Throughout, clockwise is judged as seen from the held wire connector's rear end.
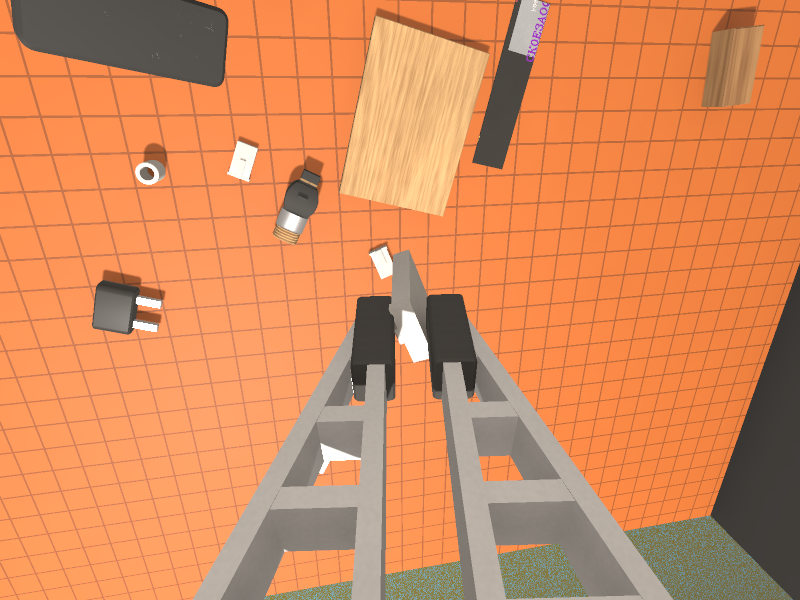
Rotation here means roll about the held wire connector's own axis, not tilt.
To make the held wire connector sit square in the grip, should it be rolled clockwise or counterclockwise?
Clockwise
